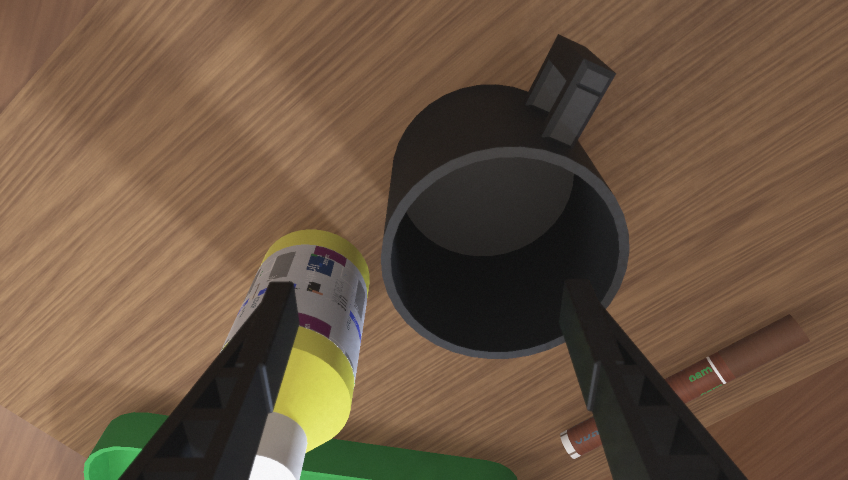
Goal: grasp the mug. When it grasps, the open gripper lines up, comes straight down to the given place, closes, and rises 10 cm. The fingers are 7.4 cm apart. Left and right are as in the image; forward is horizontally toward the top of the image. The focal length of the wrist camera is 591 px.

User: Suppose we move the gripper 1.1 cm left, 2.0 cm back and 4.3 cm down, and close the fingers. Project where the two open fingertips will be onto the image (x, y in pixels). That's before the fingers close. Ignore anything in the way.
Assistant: (293, 279) and (499, 277)

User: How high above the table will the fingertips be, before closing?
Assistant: 7.5 cm

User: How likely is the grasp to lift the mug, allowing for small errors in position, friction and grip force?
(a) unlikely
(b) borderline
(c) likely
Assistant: b
